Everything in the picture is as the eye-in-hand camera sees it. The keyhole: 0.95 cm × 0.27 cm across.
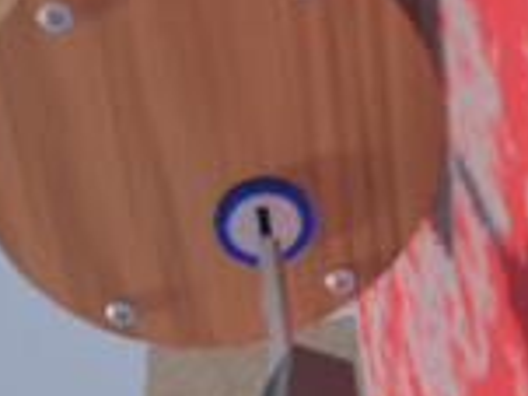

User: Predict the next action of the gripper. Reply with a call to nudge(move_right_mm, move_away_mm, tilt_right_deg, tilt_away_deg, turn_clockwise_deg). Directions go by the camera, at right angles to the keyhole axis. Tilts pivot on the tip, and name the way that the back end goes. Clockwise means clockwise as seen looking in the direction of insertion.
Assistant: nudge(0.3, 0.0, 4, -12, -26)
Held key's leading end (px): (266, 242)
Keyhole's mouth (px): (264, 225)
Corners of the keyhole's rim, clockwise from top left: (255, 207), (268, 205), (274, 243), (261, 245)
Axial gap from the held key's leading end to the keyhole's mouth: 6.4 mm
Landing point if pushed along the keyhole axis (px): (263, 226)
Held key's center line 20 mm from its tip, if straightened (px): (279, 299)
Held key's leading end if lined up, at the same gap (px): (268, 242)
